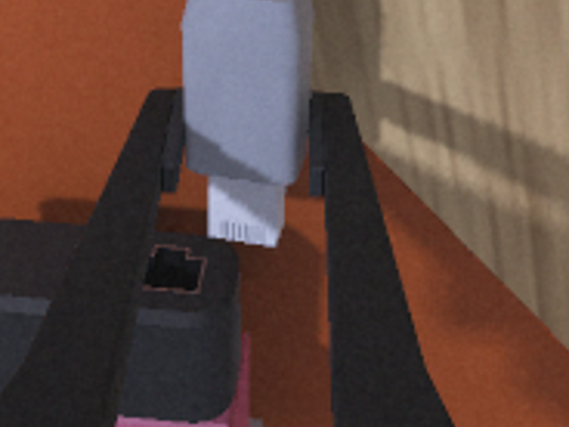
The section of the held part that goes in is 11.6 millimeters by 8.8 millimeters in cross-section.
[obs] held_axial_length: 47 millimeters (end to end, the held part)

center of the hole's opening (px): (165, 272)
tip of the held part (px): (247, 230)
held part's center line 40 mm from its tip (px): (248, 24)
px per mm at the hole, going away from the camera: 4.3
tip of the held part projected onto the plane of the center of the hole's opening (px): (247, 265)
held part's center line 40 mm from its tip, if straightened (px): (246, 35)
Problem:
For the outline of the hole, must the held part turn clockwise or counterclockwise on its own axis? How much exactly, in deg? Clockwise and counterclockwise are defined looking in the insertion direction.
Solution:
counterclockwise, 7°
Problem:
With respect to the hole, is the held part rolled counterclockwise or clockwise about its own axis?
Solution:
clockwise
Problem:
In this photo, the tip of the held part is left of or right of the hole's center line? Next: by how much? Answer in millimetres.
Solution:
right, 14.3 mm
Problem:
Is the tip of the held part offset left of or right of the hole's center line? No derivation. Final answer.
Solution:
right
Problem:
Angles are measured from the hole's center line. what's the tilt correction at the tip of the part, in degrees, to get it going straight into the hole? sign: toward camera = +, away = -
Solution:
-5°
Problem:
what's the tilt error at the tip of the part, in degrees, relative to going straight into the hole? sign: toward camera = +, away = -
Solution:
+5°
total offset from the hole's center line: 14.3 mm
